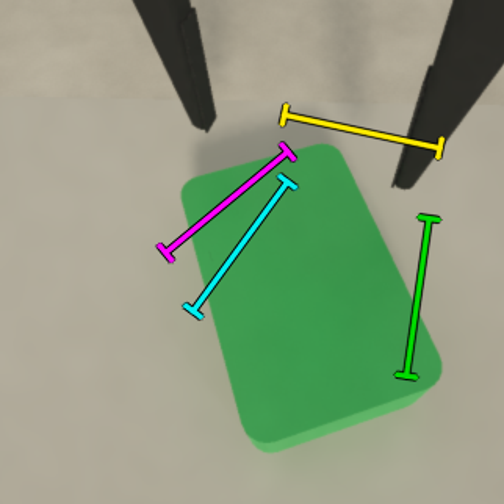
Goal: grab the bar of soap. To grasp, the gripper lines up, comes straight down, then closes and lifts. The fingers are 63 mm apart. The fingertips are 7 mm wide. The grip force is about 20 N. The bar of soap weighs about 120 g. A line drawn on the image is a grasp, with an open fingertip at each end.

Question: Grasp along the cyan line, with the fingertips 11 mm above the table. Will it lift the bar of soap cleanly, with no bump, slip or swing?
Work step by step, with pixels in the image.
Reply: Open fingertips: (193, 311) and (287, 181)
Way in: a finger hits the bar of soap at (295, 160).
Answer: No.
